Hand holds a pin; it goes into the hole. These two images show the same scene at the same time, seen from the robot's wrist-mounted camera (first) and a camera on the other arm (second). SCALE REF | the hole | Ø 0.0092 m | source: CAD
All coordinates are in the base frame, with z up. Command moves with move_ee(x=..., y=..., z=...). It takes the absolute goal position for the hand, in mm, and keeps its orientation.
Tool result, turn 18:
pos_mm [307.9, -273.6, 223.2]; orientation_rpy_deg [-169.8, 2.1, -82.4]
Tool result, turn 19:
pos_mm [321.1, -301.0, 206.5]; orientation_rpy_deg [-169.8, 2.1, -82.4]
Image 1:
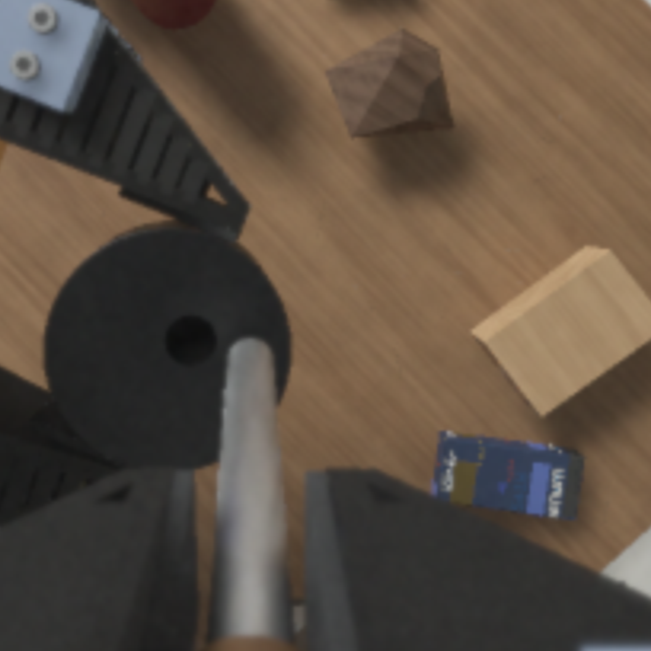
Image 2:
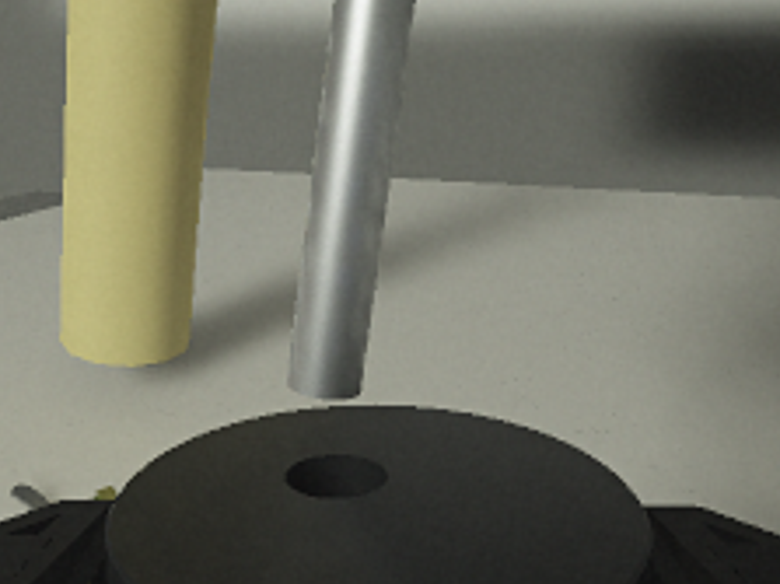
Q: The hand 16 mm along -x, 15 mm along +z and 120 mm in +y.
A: move_ee(x=305.1, y=-181.0, z=221.5)

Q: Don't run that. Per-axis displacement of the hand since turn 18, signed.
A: [13.2, -27.4, -16.7]

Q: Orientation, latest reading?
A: [-169.8, 2.1, -82.4]
